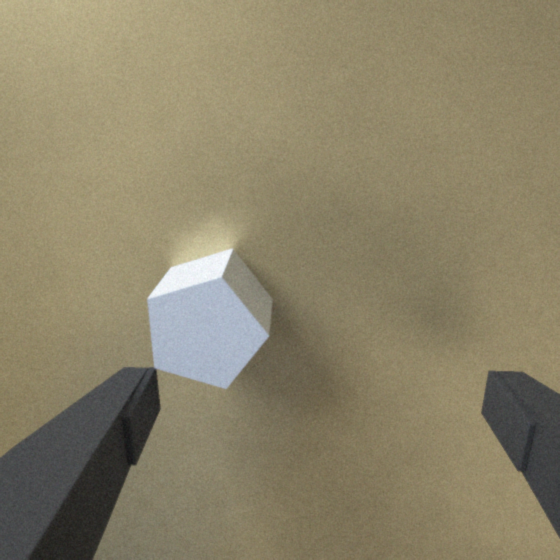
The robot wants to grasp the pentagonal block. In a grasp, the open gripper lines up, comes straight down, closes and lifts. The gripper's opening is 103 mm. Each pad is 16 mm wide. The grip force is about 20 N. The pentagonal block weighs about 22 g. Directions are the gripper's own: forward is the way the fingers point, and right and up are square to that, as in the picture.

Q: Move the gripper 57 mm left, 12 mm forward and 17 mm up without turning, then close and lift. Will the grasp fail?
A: No.
